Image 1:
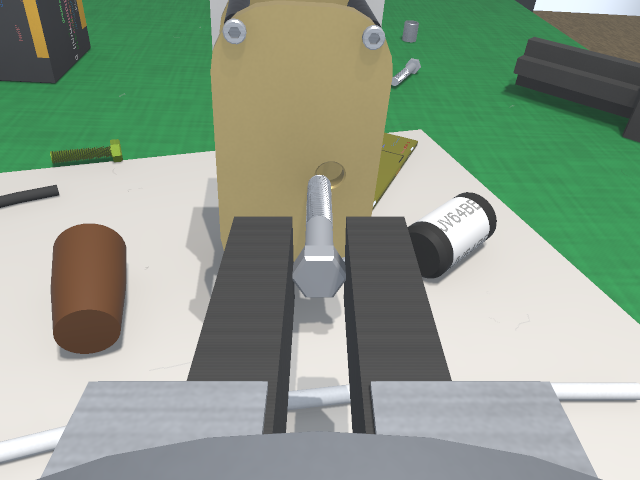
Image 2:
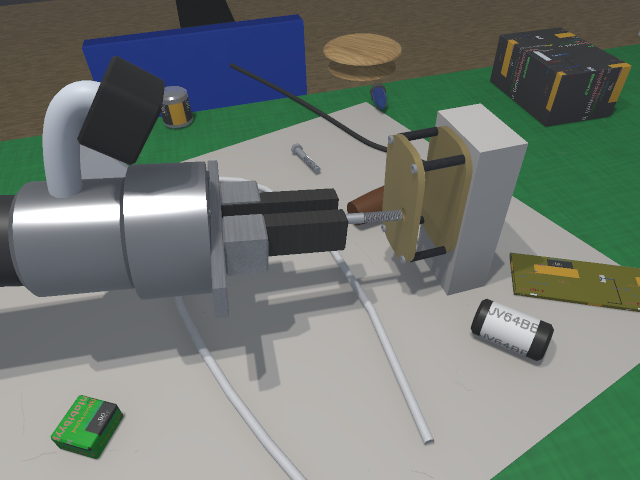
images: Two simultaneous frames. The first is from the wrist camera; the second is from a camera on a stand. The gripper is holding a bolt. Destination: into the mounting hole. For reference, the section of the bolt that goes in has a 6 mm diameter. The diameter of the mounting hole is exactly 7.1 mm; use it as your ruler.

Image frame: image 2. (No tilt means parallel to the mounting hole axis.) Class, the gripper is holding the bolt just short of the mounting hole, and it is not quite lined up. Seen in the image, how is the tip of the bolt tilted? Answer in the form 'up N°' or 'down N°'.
down 8°
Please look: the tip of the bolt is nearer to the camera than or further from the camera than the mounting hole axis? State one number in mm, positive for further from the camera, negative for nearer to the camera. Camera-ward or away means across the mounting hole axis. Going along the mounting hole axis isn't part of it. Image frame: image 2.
3.7
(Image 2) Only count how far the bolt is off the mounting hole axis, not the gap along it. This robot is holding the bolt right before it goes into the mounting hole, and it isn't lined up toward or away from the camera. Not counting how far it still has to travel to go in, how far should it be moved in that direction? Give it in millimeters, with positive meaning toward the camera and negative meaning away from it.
+3.7 mm
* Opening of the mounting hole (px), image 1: (330, 175)
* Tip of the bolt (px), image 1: (319, 184)
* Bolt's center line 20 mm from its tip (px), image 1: (319, 223)
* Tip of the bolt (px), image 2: (400, 215)
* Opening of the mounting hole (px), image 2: (403, 214)
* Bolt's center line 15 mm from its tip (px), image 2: (374, 217)
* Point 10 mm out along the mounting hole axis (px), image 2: (386, 218)
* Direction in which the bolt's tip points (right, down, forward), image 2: [0.98, -0.08, 0.20]
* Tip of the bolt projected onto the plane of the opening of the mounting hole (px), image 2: (401, 215)
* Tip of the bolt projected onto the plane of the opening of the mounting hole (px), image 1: (319, 183)
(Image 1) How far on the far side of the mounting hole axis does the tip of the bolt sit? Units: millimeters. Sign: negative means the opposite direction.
1.9
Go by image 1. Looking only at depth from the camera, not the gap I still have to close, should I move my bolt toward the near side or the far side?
Toward the near side.
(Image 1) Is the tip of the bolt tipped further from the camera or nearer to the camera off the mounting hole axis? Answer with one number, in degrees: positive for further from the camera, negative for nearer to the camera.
7
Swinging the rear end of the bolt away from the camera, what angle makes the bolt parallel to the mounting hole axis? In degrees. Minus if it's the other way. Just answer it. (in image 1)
7
